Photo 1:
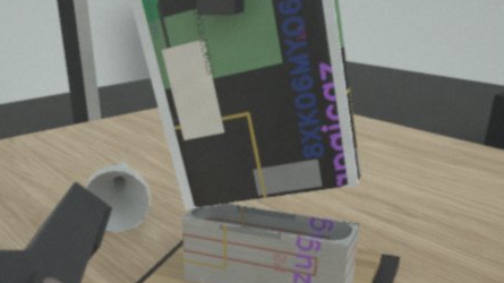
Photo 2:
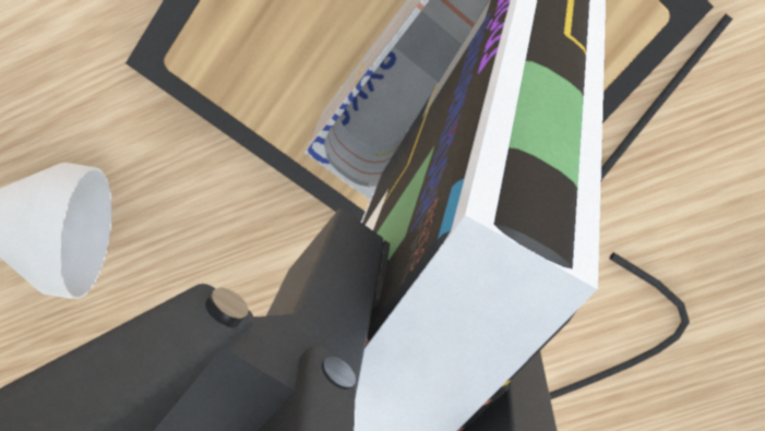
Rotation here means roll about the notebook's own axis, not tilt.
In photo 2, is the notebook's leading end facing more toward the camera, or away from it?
away
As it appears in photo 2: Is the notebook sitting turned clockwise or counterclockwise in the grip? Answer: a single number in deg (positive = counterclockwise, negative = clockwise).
9
